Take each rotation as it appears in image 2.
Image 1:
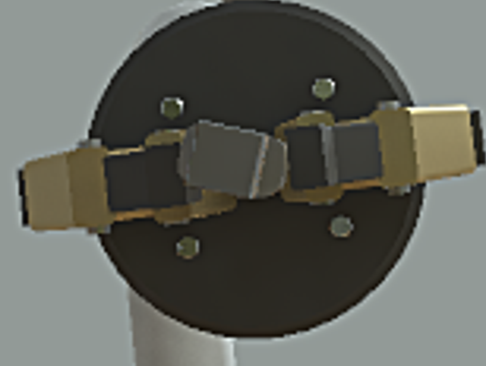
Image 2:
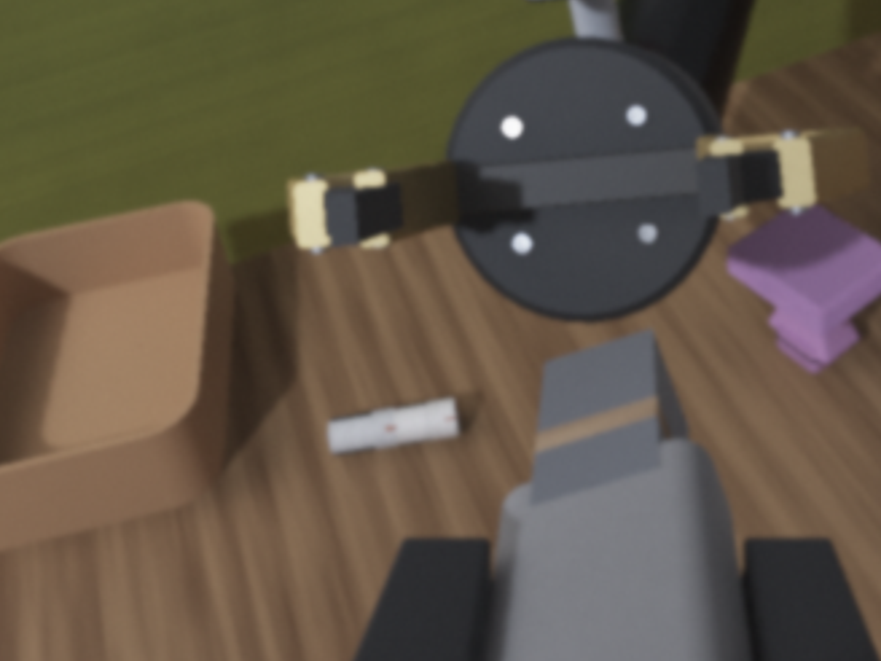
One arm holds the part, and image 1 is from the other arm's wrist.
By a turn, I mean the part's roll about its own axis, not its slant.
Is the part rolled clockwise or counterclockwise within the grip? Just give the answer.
counterclockwise
